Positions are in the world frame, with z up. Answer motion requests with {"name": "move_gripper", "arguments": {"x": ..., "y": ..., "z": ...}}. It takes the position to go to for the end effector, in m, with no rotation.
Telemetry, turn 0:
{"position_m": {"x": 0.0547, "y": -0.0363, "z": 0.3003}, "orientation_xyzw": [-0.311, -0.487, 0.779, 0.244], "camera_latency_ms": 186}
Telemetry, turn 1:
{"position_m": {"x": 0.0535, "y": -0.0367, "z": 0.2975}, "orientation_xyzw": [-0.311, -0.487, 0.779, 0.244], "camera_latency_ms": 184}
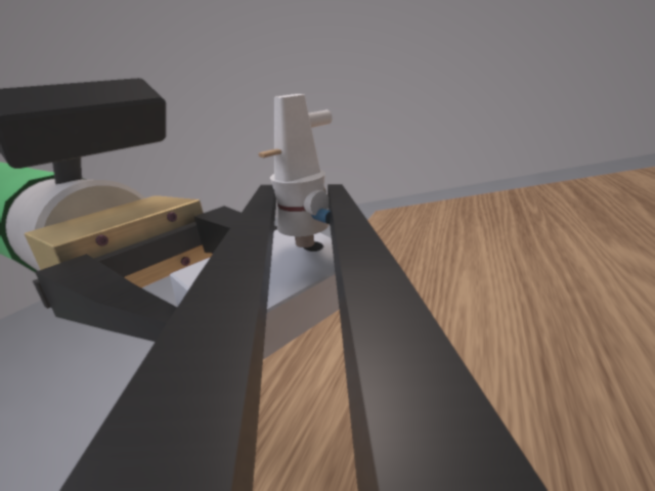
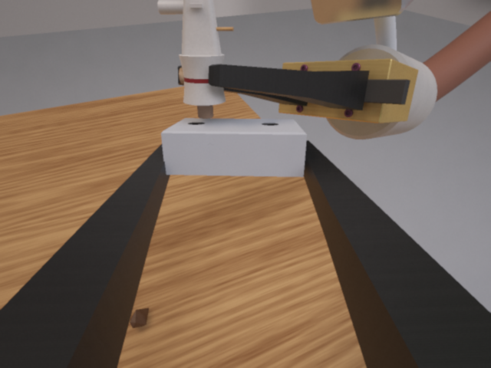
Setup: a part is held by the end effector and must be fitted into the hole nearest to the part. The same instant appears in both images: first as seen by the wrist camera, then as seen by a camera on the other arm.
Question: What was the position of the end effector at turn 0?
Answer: {"x": 0.0547, "y": -0.0363, "z": 0.3003}
